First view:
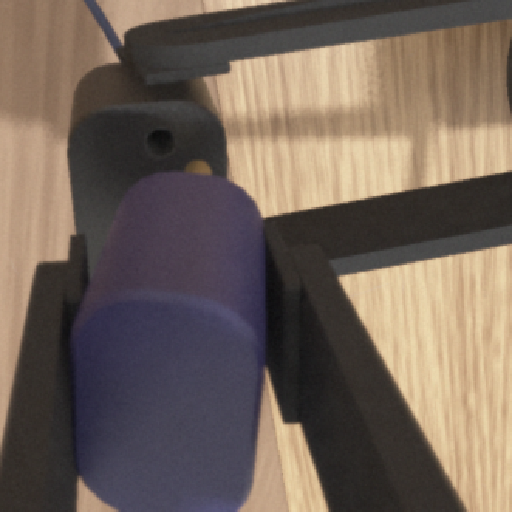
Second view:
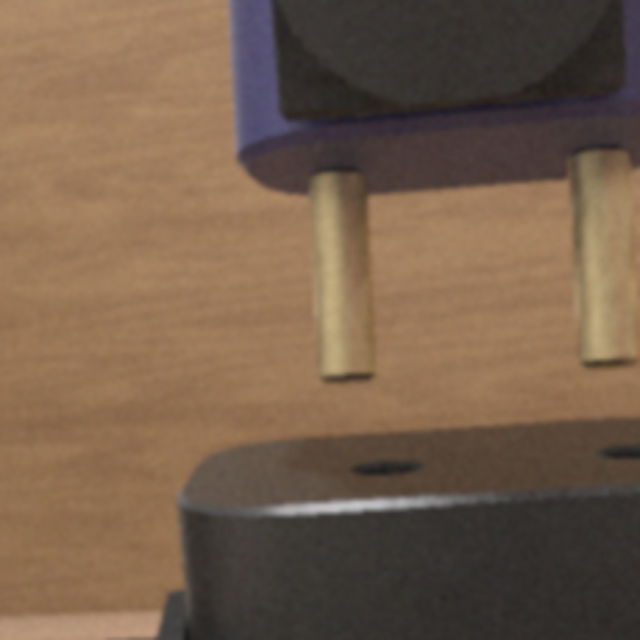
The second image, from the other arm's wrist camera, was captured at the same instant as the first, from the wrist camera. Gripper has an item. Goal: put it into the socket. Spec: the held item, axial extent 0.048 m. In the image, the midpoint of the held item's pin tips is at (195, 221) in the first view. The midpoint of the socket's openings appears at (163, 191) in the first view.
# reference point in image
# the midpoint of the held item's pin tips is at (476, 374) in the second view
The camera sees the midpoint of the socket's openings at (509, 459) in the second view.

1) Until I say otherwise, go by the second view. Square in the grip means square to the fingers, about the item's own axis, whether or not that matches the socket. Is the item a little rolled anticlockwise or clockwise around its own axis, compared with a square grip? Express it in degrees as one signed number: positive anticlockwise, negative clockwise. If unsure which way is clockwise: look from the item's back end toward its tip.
-5
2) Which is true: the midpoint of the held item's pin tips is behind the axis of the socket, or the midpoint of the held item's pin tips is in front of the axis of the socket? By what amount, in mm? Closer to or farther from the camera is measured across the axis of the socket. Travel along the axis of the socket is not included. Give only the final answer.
5.0 mm in front
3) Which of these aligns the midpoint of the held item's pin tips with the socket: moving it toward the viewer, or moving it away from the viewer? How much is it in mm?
5.0 mm away
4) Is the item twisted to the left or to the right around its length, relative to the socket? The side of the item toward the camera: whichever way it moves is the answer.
left
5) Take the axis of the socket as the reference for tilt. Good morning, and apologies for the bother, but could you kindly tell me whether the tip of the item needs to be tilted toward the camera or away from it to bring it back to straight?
Away
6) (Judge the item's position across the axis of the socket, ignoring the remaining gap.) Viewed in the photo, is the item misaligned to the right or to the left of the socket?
Left
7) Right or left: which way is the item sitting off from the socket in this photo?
left
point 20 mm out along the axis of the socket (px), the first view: (172, 248)
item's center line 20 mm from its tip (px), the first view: (184, 284)
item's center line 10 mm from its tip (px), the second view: (469, 238)
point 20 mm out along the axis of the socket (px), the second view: (495, 199)
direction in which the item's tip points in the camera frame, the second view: [0.05, 1.00, -0.04]
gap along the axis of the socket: 7.4 mm
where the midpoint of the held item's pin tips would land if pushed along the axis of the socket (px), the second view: (482, 474)
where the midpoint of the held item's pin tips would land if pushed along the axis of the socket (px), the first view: (190, 201)
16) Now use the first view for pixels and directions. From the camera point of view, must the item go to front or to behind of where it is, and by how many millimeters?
To front, 3.1 mm
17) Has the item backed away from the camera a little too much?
Yes
